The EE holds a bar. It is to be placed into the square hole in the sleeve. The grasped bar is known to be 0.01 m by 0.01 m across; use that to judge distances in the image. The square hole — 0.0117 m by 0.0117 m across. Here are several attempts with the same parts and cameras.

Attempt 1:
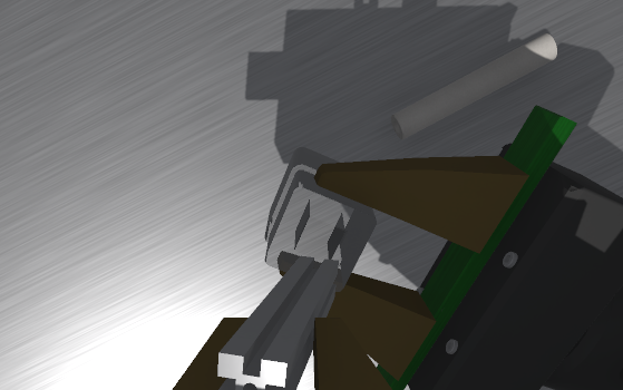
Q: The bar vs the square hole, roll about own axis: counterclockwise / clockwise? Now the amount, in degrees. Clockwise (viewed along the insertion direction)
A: 19° counterclockwise
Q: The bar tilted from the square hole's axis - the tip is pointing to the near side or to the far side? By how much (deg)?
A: 11° to the far side
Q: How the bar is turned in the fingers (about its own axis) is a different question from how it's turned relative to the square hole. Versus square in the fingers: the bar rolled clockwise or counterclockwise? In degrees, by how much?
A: 5° clockwise
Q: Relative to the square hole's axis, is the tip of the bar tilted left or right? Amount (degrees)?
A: 8° right
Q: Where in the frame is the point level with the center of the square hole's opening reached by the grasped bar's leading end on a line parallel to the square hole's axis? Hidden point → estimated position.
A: (316, 238)
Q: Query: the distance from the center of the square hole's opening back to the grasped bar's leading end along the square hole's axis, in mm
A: 29

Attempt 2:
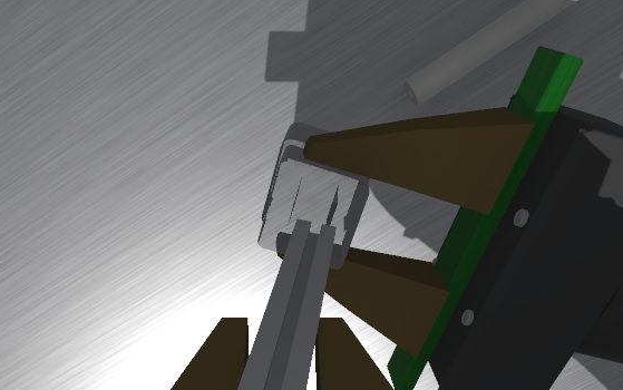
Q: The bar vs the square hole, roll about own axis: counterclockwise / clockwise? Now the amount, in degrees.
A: 6° counterclockwise
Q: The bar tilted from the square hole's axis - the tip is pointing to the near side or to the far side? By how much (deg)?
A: 2° to the near side
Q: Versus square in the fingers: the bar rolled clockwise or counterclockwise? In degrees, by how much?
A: 9° clockwise
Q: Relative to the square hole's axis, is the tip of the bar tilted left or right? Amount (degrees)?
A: 3° right
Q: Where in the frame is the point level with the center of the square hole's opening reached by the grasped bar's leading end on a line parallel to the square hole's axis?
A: (316, 210)
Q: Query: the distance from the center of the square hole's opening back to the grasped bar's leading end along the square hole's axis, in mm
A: 24

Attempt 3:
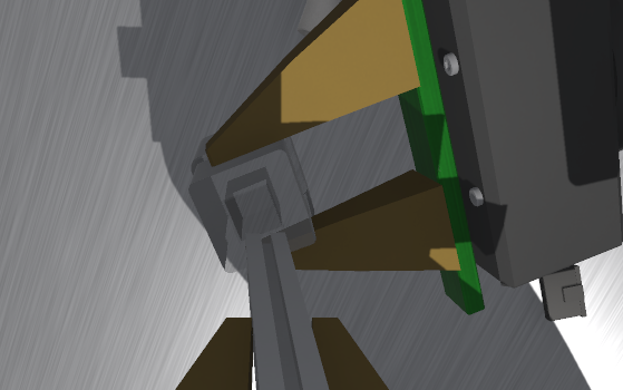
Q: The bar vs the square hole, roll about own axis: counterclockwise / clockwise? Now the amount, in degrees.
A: 20° clockwise
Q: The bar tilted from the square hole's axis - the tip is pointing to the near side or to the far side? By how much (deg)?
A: 2° to the far side
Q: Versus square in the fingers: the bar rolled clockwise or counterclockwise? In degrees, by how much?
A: 0°
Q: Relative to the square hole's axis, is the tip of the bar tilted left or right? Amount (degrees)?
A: 3° left
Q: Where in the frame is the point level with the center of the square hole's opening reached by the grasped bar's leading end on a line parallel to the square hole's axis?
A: (265, 240)
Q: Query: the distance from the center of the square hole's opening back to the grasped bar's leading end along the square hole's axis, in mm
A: 8

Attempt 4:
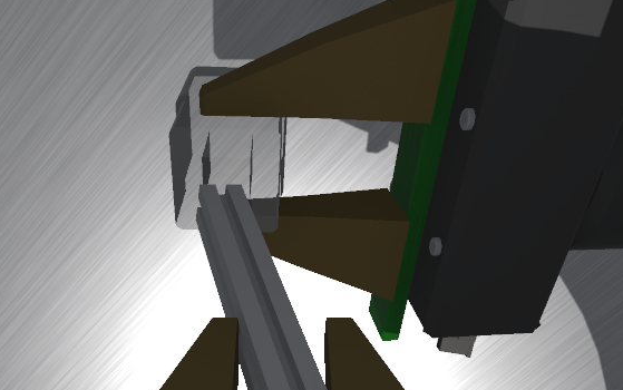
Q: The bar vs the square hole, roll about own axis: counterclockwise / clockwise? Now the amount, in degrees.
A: 7° clockwise
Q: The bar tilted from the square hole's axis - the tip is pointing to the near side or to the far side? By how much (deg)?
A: 6° to the near side
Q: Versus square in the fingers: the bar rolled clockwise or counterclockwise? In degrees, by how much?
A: 12° clockwise
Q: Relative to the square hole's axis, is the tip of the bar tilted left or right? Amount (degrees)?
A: 18° left
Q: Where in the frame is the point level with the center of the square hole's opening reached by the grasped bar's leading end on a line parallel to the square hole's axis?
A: (220, 189)
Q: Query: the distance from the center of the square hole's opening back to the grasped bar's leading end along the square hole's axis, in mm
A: 8

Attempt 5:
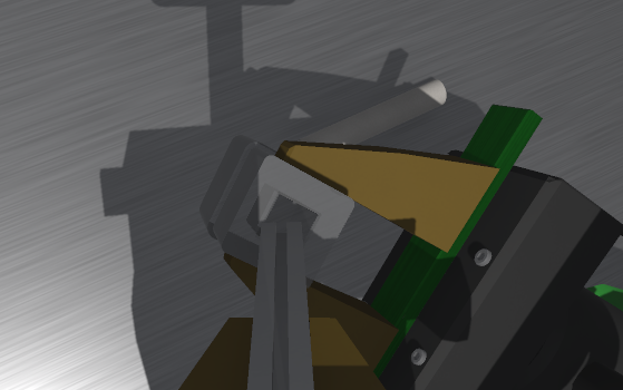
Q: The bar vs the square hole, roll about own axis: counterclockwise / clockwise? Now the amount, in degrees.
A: 32° counterclockwise
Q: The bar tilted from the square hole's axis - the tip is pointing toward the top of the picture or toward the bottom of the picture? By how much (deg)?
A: 9° up
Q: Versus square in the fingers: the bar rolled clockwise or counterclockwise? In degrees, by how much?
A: 2° counterclockwise
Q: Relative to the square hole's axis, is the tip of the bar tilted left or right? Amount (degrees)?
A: 12° right
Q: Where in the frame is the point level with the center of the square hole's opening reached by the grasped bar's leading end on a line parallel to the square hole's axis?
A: (280, 239)
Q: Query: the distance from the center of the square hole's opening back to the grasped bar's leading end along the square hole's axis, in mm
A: 2

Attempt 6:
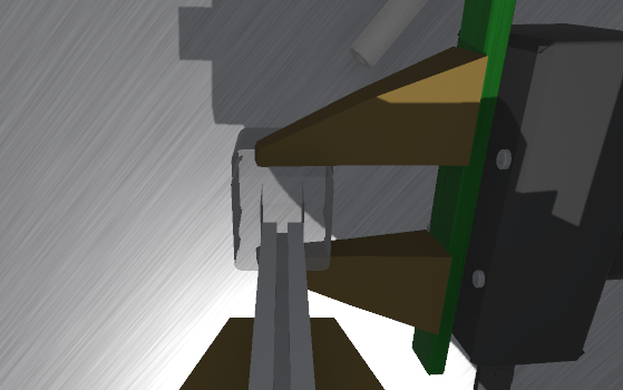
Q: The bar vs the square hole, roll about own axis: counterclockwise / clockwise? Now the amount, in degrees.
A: 0°
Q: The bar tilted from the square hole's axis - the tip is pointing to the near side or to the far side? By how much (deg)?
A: 0°
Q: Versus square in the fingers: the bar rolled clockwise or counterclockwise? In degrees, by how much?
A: 0°
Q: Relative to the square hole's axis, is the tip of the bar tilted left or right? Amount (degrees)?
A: 0°
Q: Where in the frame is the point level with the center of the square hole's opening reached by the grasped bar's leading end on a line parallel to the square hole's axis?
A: (282, 225)
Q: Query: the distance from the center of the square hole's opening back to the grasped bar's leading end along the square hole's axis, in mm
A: 10

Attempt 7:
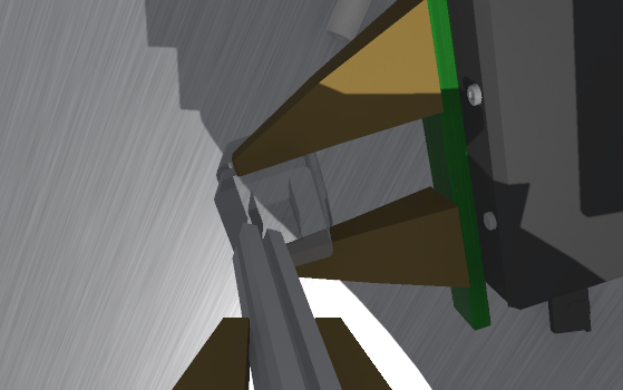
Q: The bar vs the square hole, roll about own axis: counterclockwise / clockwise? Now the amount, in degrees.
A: 35° clockwise
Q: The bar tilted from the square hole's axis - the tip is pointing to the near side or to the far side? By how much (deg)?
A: 2° to the far side
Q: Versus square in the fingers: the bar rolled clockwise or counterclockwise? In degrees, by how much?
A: 18° clockwise
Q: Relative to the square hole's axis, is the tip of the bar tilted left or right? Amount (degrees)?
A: 8° left
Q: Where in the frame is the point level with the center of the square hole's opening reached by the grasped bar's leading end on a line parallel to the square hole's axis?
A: (258, 226)
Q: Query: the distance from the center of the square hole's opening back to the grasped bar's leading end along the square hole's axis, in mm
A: 13

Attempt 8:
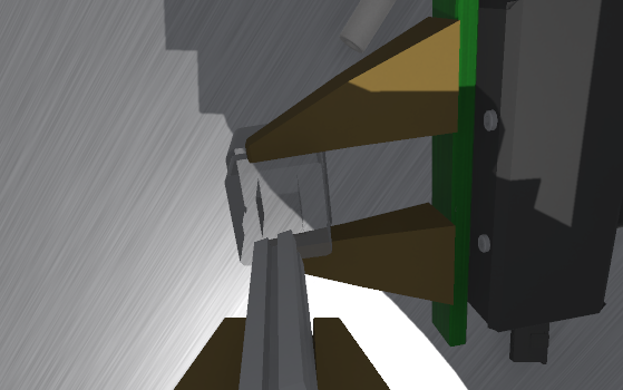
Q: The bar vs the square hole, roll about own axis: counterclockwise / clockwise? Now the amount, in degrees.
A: 11° counterclockwise
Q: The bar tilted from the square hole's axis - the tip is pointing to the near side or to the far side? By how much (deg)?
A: 5° to the far side
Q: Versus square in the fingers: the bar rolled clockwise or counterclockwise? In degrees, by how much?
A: 19° counterclockwise
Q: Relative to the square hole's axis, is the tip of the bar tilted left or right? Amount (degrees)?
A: 1° left
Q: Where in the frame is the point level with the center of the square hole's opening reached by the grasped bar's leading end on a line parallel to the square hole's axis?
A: (279, 230)
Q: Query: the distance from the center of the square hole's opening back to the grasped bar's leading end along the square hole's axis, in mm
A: 15
